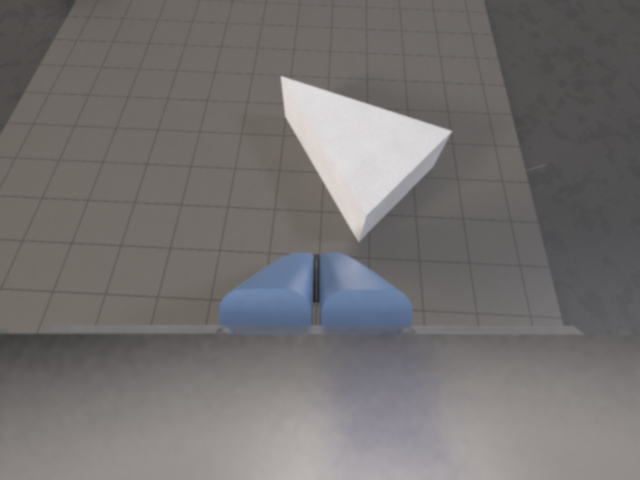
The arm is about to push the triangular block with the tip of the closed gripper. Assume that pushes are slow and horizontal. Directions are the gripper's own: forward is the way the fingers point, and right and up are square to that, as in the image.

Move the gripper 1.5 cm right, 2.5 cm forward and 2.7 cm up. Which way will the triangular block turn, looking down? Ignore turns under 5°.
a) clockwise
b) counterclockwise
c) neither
b
